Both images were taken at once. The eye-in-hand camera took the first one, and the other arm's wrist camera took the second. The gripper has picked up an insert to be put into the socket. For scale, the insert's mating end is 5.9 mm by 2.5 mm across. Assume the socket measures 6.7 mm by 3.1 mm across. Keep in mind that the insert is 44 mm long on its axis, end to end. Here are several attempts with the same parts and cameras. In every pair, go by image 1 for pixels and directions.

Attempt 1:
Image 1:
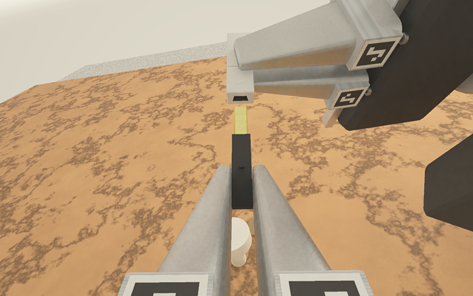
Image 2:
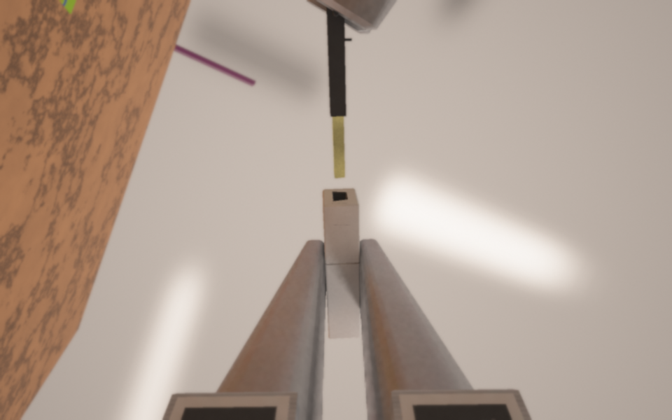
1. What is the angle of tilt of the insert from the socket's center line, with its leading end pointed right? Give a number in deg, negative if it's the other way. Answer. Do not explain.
0.0

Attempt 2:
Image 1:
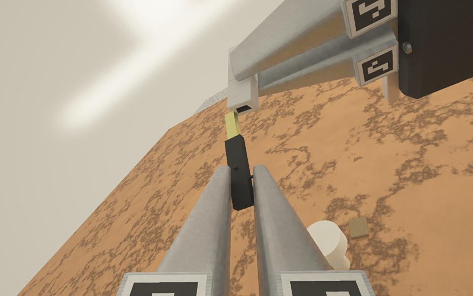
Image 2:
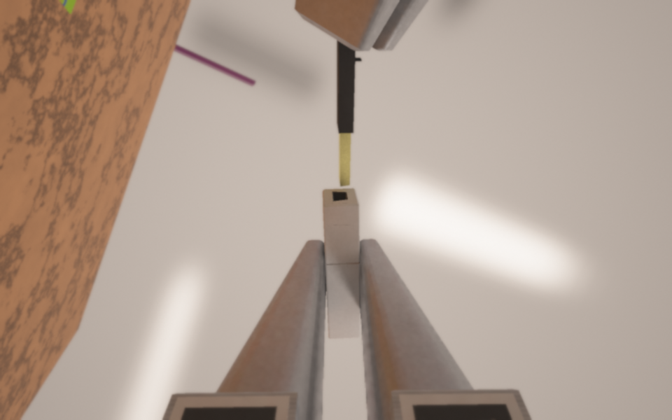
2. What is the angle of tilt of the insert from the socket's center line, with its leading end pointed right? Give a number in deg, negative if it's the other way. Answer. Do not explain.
-7.4

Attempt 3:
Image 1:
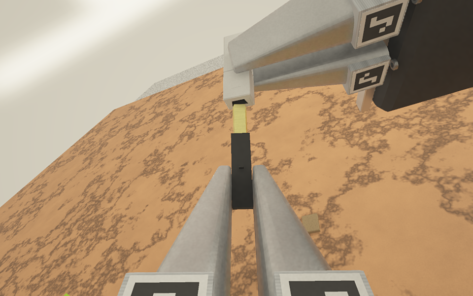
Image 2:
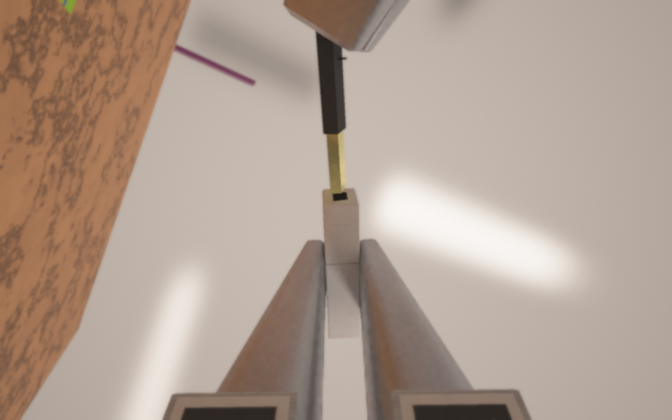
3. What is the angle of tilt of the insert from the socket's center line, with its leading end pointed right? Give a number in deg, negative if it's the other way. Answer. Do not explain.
-0.5

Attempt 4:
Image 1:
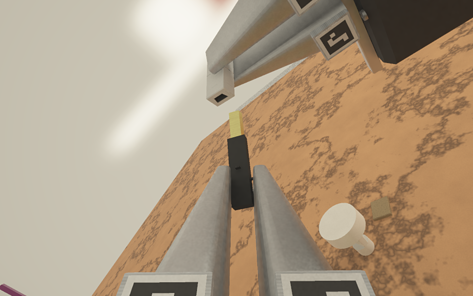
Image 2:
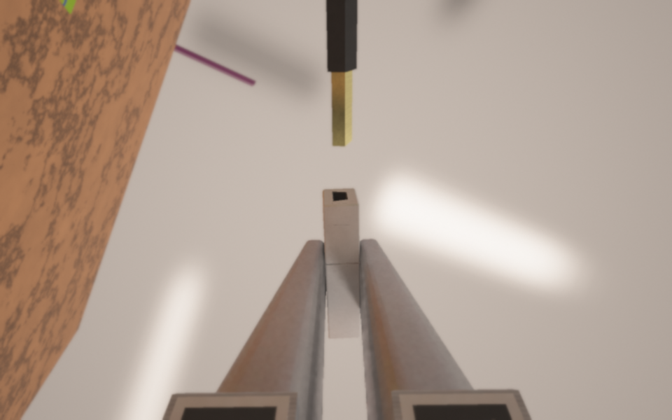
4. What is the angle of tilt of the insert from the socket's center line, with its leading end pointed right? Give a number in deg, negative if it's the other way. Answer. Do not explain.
-2.0
